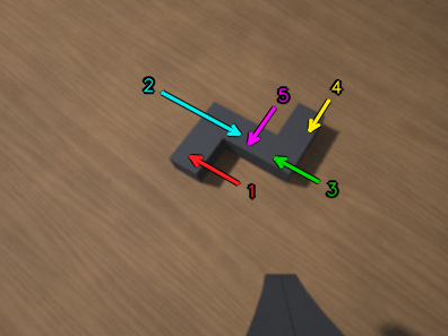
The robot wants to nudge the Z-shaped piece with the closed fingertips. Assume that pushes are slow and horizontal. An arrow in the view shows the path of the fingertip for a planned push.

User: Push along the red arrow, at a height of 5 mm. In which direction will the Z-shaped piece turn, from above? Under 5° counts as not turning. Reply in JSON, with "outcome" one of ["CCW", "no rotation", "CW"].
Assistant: {"outcome": "CW"}

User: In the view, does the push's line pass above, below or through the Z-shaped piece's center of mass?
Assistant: Below it

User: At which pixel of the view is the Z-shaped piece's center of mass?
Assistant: (250, 142)
